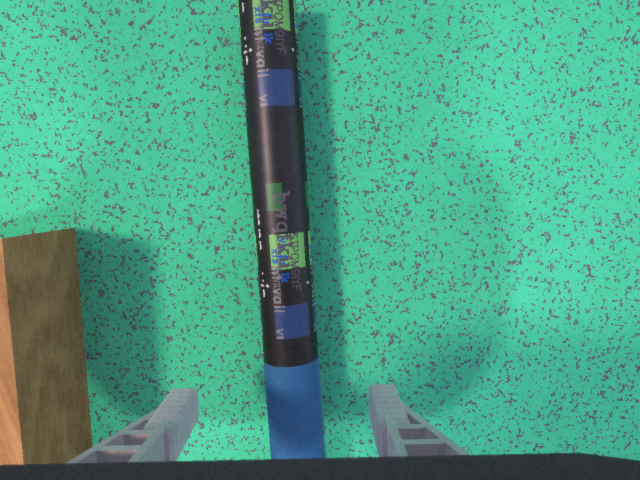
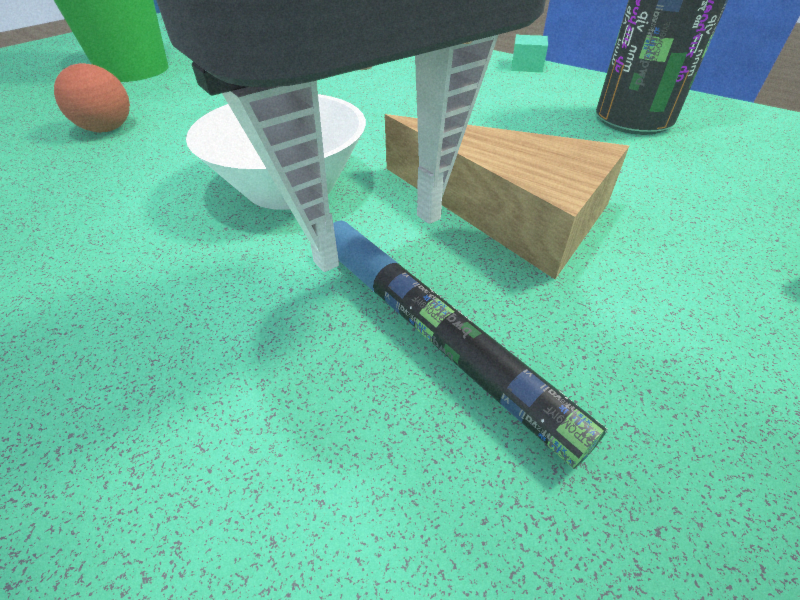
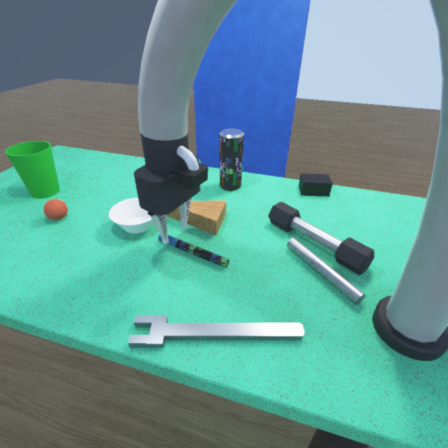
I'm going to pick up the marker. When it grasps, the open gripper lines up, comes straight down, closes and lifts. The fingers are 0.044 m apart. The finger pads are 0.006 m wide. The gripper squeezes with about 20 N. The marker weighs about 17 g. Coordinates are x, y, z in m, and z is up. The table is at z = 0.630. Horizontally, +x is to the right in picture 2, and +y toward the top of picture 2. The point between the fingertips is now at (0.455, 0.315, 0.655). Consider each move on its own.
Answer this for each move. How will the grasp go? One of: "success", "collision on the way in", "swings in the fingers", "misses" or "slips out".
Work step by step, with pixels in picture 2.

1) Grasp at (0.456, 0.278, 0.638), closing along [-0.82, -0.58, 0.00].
Open fingertips: (332, 362) and (429, 310)
Their height above the table: 0.008 m
Way in: a finger hits the marker at (436, 300).
Answer: collision on the way in

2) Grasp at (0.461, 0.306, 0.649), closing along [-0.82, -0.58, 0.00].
Open fingertips: (348, 285) and (437, 244)
Their height above the table: 0.019 m
Way in: clear.
Between the pads: nothing. They close 0.003 m short of it.
Answer: misses

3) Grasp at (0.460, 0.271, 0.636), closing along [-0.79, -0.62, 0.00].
Open fingertips: (345, 382) and (439, 323)
Their height above the table: 0.006 m
Way in: a finger hits the marker at (447, 311).
Answer: collision on the way in
